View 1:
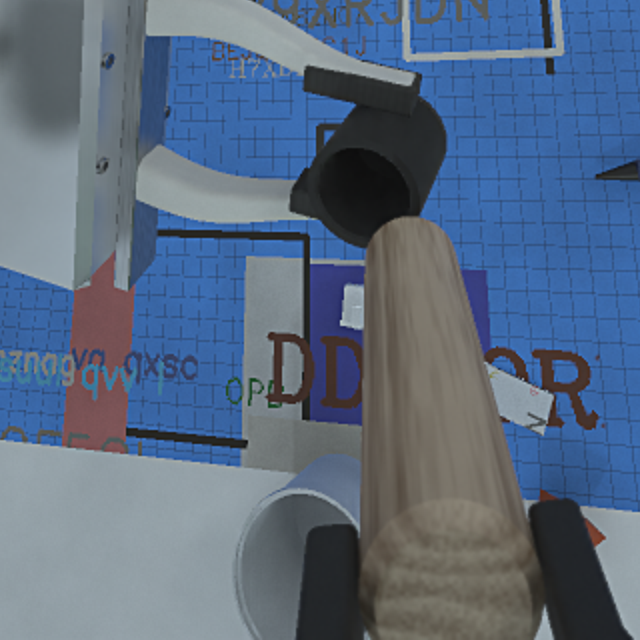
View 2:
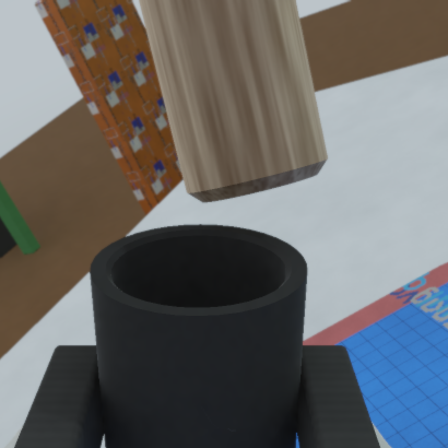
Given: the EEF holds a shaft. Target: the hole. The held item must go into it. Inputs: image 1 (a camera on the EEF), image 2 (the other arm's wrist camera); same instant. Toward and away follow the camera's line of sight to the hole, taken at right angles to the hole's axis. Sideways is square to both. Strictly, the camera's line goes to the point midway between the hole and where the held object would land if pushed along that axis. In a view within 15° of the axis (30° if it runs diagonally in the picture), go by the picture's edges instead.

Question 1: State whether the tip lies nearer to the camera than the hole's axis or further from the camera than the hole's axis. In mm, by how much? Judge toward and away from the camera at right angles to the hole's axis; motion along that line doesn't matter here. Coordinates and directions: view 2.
further, 16.2 mm
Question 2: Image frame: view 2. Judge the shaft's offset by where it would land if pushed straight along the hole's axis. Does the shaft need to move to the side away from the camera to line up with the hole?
No
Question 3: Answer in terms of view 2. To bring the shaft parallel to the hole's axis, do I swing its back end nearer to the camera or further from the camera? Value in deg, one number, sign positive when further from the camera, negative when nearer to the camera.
-16
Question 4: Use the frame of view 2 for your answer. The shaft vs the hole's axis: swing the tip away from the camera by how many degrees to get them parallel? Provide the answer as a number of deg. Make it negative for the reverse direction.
16
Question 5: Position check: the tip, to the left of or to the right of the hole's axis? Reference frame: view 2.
right
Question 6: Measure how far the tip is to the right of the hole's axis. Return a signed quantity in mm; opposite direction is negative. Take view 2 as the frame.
9.0
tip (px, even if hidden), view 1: (410, 259)
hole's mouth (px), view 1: (362, 194)
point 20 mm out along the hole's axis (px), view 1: (335, 239)
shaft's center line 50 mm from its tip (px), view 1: (426, 388)
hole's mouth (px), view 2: (198, 264)
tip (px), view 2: (259, 187)
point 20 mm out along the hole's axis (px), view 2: (197, 125)
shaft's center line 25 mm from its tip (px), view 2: (222, 24)
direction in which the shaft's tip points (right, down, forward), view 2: [0.24, 0.94, 0.23]
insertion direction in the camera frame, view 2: [0.00, 0.87, 0.50]
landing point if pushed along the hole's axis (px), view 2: (258, 223)
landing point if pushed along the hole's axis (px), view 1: (416, 245)
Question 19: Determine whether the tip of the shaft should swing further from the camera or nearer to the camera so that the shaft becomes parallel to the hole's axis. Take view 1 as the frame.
nearer
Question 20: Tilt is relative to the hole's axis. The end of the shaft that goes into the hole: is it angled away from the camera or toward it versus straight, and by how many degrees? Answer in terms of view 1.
Away from the camera, 18°
